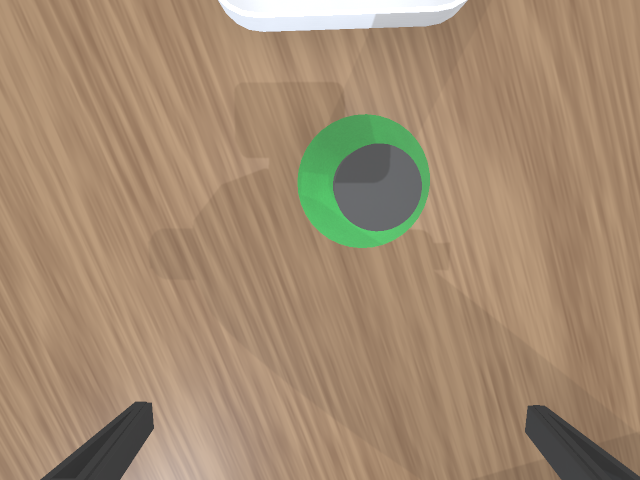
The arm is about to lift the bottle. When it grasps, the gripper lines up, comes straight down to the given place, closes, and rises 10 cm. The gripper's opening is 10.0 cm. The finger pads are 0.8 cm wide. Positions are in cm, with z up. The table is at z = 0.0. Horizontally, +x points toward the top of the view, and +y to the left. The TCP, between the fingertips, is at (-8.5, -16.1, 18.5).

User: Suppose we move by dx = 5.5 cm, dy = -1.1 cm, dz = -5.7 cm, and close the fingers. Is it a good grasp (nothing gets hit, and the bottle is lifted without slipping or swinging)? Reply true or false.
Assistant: true

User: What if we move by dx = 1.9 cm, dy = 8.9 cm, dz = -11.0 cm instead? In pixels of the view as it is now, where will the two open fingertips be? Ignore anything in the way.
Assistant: (77, 256) and (260, 256)

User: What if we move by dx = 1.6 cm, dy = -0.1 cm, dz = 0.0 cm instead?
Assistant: (153, 359) and (536, 362)
